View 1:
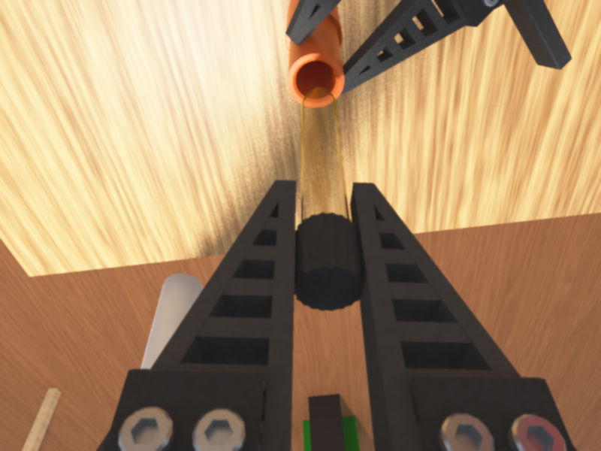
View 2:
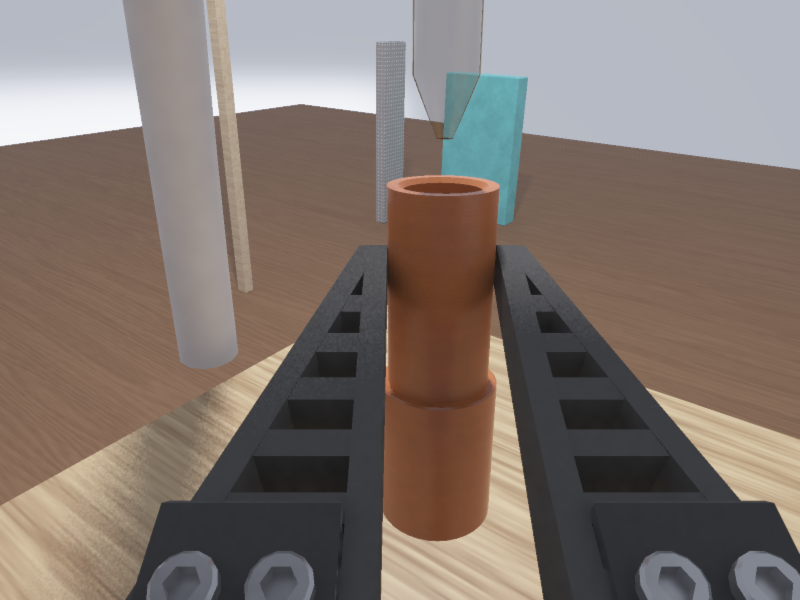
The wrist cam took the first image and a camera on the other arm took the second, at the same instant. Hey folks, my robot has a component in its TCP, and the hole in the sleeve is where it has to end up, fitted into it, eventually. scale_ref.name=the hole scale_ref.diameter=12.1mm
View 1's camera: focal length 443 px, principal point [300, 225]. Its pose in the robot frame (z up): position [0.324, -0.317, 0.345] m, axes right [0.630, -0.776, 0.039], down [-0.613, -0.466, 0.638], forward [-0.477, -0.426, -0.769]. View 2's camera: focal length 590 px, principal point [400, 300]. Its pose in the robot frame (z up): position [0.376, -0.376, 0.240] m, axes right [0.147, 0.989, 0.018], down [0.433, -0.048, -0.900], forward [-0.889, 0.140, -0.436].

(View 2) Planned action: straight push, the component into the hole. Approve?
Yes. It's lined up and straight, so guide it straight in.
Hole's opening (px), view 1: [315, 81]
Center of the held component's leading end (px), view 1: [318, 90]
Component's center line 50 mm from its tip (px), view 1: [324, 207]
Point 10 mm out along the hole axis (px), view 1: [316, 97]
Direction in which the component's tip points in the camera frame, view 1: [0.01, -0.69, 0.73]
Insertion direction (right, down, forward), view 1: [0.01, -0.69, 0.73]
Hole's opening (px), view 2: [442, 184]
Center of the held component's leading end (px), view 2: [444, 138]
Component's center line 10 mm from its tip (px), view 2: [446, 63]
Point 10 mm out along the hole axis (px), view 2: [444, 114]
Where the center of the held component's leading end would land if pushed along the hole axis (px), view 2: [443, 185]
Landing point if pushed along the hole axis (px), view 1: [317, 79]
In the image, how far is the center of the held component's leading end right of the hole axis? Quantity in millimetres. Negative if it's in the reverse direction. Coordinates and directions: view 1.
1
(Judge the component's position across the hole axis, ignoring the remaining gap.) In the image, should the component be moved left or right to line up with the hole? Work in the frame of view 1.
Left
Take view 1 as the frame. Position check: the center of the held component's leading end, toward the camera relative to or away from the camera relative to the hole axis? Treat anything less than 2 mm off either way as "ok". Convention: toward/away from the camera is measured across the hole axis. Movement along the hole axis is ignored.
ok
